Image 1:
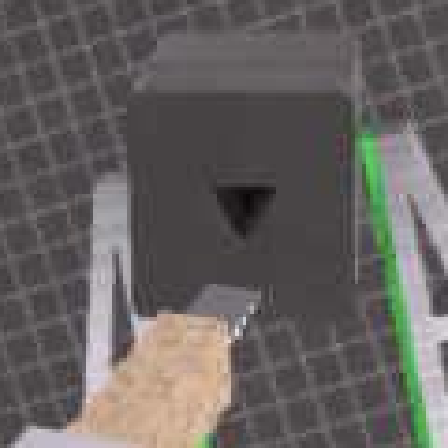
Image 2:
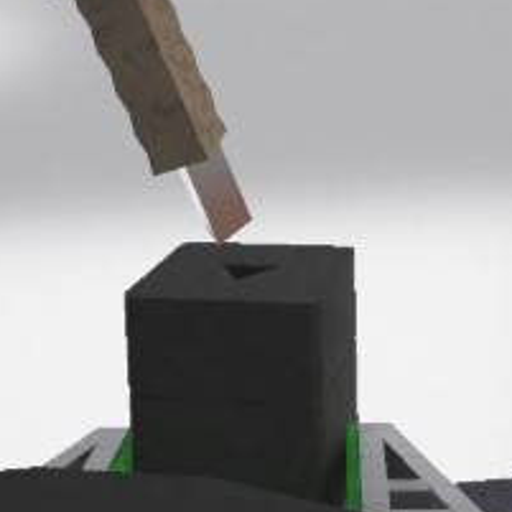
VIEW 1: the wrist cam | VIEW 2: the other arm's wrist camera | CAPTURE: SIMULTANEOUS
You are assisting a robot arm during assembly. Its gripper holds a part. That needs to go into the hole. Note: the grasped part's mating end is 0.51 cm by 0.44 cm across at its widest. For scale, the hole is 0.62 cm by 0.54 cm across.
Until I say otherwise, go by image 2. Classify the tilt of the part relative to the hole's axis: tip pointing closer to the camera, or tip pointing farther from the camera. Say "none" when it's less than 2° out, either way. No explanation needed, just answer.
Farther

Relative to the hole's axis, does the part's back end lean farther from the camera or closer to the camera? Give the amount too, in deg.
Closer, 6°

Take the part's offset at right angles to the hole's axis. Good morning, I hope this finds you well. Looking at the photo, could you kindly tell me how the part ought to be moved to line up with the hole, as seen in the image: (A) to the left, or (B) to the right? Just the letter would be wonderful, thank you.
B

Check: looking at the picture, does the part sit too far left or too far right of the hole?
Too far left

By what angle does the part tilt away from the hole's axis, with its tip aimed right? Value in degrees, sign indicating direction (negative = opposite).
20

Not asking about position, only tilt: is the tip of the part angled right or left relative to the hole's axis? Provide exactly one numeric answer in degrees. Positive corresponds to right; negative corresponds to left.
20

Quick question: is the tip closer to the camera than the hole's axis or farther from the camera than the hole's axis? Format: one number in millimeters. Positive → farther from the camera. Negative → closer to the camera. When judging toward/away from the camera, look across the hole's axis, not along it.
-6.5
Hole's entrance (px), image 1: (241, 207)
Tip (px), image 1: (237, 302)
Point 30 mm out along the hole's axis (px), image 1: (208, 329)
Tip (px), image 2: (226, 233)
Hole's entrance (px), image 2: (245, 269)
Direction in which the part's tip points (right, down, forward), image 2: [0.35, 0.89, 0.29]
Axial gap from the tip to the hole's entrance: 5.7 mm
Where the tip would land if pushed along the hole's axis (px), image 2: (228, 288)
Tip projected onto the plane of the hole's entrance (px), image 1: (242, 279)
